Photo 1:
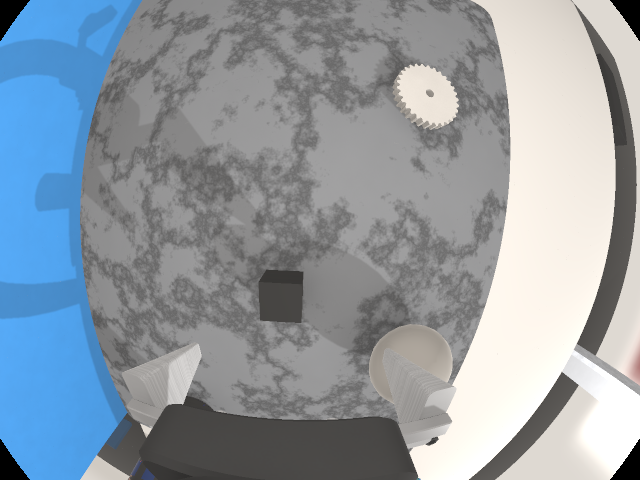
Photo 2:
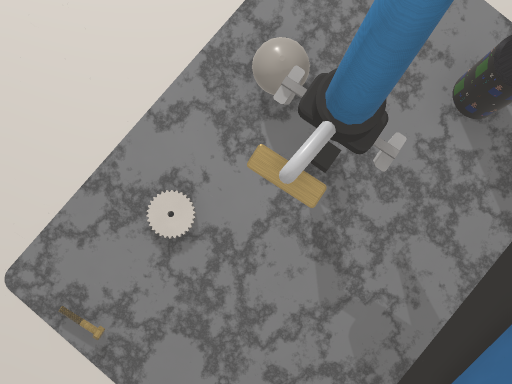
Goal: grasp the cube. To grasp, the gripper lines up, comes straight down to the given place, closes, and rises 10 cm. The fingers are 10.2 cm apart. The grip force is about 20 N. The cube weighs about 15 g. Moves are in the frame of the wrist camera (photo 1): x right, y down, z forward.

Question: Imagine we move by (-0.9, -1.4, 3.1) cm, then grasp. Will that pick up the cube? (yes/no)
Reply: yes

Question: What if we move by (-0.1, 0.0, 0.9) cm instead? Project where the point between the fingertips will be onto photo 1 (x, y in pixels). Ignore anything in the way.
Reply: (289, 350)

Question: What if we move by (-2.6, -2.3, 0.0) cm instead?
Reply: (238, 315)

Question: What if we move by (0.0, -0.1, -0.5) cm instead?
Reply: (287, 361)

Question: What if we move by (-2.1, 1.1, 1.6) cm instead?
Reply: (259, 358)

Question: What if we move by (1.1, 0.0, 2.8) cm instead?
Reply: (311, 338)

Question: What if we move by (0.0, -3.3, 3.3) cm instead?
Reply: (294, 287)
